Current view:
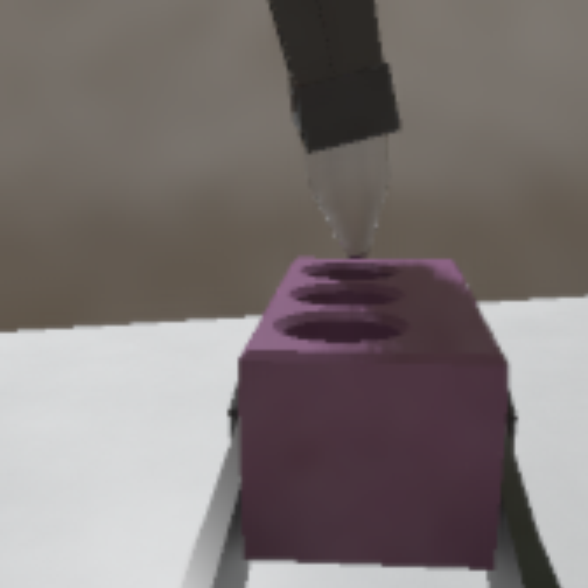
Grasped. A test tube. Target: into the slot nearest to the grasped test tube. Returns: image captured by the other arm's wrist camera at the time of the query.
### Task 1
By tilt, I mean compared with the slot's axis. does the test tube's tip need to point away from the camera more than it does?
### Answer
yes
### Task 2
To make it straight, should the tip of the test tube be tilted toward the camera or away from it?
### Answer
The tip should be tilted 20° away from the camera.
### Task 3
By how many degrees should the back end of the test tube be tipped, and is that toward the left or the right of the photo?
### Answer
7°, toward the right.
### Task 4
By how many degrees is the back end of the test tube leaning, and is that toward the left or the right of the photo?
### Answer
7°, toward the left.
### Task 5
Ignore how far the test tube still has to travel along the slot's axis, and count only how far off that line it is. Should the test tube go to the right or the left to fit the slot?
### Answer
It should go to the left.
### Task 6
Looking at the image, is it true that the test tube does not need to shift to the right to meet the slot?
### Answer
Yes
